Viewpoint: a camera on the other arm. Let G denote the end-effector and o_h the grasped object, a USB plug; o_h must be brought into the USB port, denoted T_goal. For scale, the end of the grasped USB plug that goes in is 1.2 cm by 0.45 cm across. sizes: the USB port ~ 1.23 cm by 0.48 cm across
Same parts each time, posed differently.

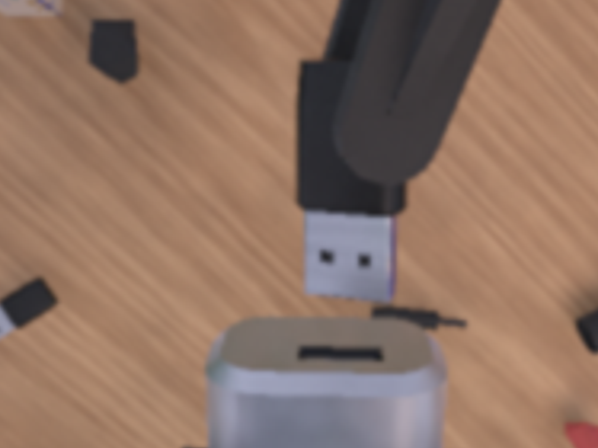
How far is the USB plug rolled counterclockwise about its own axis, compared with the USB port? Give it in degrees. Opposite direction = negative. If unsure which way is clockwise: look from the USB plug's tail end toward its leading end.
-18
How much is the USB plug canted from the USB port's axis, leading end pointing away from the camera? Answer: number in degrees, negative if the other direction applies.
-3
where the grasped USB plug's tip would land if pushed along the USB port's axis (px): [348, 358]
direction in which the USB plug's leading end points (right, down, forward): [0.00, 0.96, 0.27]

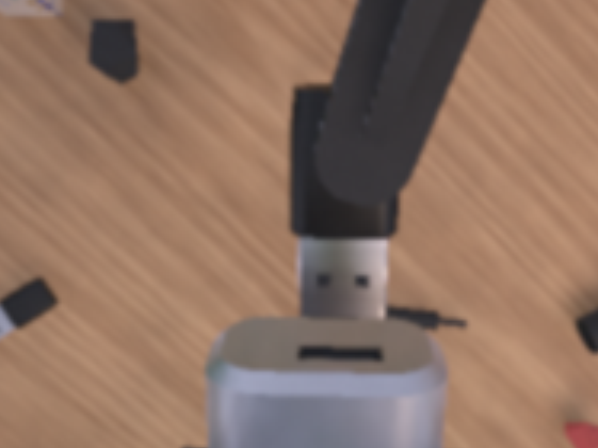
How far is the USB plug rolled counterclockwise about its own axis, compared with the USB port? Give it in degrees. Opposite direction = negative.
0
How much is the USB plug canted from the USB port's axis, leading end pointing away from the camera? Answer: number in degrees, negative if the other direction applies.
0
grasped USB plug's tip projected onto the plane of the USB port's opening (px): [340, 353]
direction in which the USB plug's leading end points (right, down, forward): [-0.01, 0.95, 0.32]

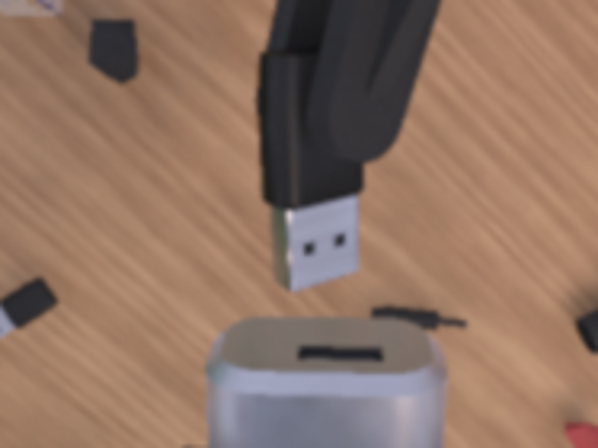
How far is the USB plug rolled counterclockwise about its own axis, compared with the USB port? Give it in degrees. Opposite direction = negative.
38
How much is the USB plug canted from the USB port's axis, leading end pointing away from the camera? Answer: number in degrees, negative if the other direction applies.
3
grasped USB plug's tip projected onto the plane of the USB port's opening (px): [315, 348]
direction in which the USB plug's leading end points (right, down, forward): [0.03, 0.93, 0.36]

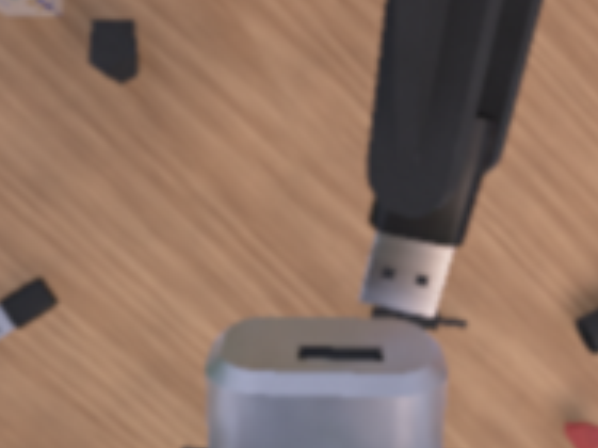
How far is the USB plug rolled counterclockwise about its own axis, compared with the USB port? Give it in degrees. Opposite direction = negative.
-2
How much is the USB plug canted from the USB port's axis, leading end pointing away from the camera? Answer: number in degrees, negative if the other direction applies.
0
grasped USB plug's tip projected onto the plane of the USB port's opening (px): [394, 322]
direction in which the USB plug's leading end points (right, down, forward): [-0.21, 0.92, 0.33]

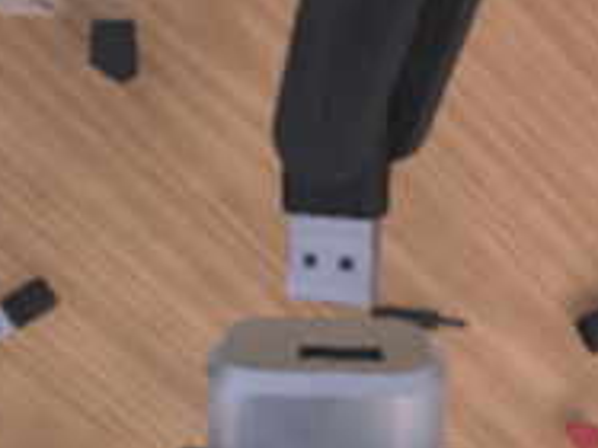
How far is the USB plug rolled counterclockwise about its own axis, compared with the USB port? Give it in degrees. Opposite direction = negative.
-21
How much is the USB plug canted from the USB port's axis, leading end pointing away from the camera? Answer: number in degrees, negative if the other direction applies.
-7
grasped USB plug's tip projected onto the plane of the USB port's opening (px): [331, 356]
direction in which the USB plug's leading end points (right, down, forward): [-0.02, 0.98, 0.20]

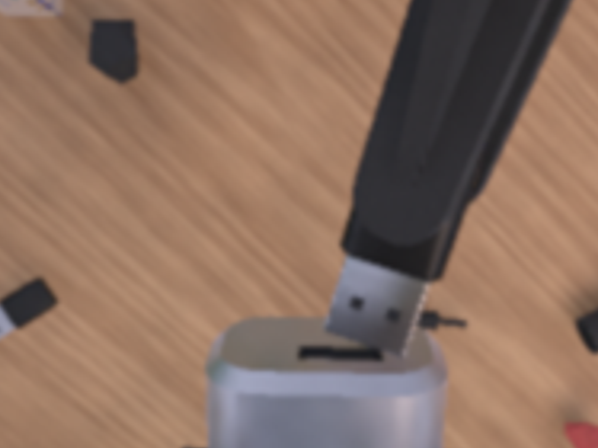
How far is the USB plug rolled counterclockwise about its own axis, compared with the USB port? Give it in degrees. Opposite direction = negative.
-9
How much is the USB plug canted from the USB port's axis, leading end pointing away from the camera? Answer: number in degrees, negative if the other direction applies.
-1
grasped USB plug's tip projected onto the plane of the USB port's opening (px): [364, 355]
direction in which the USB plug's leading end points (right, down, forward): [-0.27, 0.91, 0.30]

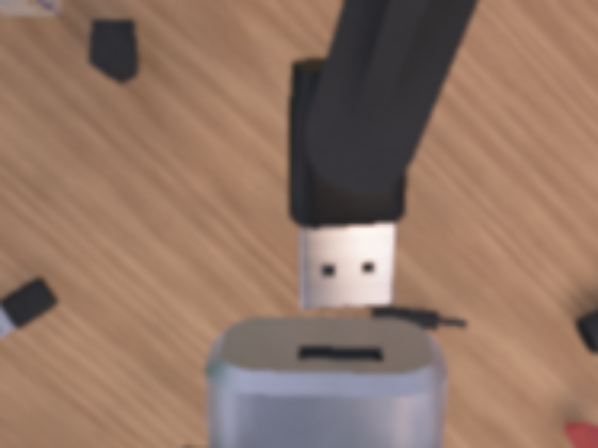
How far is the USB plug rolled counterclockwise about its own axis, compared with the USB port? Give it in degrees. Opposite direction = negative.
10
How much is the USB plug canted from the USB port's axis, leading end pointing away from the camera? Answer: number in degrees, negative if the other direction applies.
6
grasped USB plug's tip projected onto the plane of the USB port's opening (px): [342, 369]
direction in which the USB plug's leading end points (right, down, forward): [0.00, 0.91, 0.42]

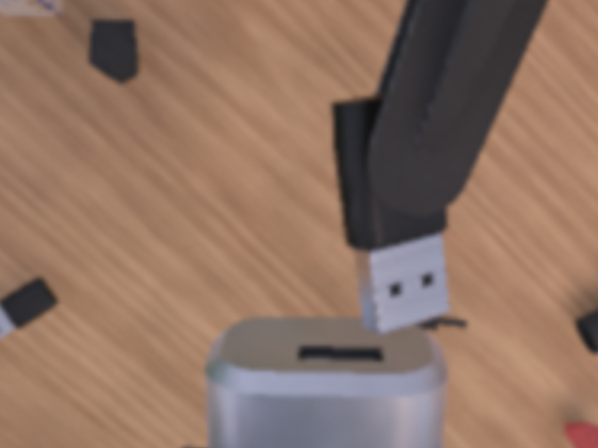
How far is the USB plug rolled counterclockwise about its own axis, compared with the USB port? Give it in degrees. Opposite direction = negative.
29
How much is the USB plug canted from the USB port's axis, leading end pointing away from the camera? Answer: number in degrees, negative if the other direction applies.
-4
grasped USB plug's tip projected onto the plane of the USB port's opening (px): [404, 356]
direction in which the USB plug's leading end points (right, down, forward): [0.14, 0.96, 0.24]
